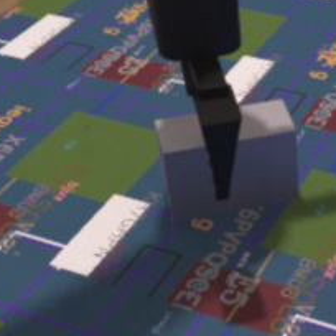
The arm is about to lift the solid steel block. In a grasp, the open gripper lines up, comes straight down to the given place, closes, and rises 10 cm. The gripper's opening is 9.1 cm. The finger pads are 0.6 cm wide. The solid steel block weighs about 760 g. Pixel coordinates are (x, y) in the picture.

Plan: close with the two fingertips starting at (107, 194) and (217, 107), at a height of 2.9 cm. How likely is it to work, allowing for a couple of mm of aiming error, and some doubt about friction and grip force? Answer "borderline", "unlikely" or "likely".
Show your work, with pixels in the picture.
Way in: clear.
The fingers overlap it by 1.7 cm from their tips.
They meet a corner or a slope.
That's too steep for friction to hold.
Answer: unlikely
